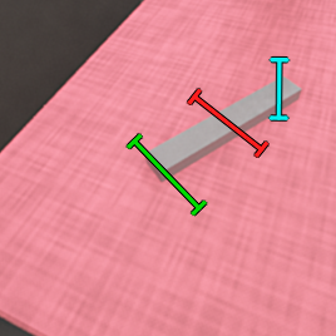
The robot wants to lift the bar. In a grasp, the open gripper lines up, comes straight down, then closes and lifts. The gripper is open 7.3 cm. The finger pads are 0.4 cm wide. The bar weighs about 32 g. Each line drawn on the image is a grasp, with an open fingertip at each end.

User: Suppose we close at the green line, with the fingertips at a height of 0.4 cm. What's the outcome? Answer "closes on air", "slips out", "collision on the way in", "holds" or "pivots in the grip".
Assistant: holds
